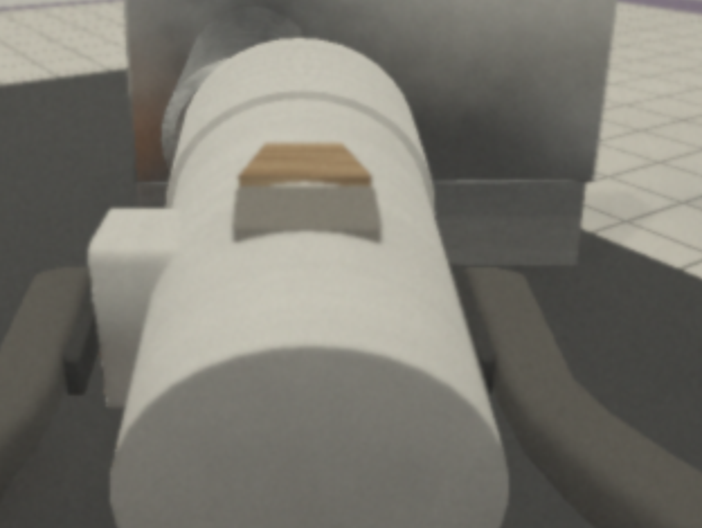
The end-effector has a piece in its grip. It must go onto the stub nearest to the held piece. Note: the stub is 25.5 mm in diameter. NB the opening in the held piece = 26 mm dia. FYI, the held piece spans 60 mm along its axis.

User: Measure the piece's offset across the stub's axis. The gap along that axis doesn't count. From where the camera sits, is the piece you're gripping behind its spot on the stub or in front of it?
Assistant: In front
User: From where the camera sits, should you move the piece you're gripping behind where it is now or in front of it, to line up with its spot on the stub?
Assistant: Behind
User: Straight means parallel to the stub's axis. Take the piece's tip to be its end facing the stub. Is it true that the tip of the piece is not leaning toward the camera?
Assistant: No
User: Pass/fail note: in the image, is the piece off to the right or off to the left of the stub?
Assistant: Off to the right
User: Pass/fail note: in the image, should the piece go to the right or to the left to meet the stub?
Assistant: To the left
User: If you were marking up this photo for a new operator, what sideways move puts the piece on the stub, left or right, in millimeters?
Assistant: Left, 7.6 mm
